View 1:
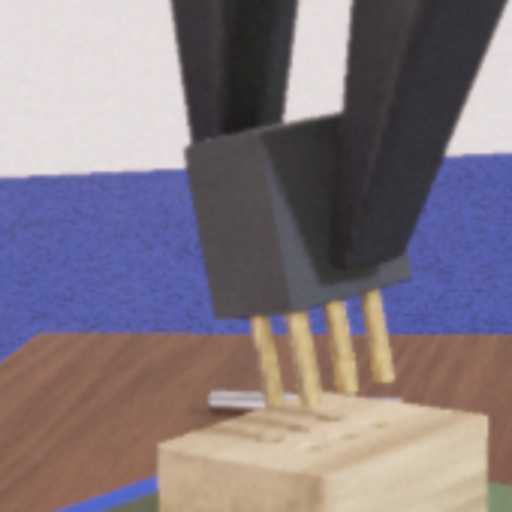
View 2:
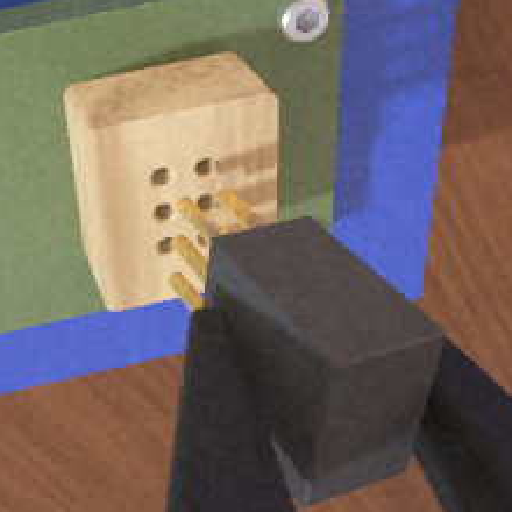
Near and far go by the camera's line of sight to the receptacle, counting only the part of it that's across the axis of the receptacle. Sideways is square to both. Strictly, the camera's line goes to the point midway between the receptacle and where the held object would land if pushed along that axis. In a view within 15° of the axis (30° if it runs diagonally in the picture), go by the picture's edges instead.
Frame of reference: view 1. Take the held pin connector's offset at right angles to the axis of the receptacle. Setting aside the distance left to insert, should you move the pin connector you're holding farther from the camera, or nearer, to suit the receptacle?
Nearer
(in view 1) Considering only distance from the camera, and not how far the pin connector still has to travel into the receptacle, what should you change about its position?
Move it closer to the camera
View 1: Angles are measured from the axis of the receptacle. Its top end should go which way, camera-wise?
Toward the camera.
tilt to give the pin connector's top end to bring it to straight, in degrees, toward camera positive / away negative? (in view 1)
+6°
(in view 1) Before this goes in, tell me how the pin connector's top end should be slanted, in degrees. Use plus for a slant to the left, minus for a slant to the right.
-9°
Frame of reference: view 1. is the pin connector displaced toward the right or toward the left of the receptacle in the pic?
toward the right
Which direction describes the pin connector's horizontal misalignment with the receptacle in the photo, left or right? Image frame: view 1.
Right
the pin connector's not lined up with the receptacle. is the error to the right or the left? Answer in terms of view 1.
to the right
